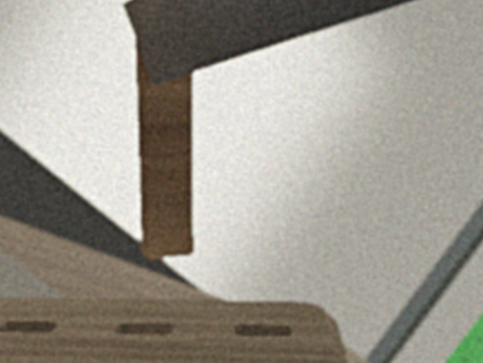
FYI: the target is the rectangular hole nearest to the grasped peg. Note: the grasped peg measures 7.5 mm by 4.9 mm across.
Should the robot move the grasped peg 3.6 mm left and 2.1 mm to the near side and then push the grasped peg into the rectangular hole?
Not yet. Tilt the grasped peg's rear end 7° to the far side, pivoting on its tip. Roll it 16° clockwise, as seen from its rear end. Then make that move, and slide it straight in.
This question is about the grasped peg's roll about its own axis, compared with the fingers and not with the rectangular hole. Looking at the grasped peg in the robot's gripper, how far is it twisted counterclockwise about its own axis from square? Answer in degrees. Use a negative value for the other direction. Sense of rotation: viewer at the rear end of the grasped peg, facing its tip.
16
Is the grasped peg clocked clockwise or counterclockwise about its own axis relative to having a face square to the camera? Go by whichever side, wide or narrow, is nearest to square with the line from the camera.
Counterclockwise
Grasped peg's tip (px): (167,253)
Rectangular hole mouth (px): (144,328)
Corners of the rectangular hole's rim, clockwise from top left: (118,322), (174,323), (171,334), (114,334)
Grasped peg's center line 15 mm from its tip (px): (165,152)
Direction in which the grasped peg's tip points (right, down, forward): [0.02, 0.87, 0.49]
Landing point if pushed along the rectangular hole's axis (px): (168,324)
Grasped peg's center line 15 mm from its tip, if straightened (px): (166,150)
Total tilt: 7°
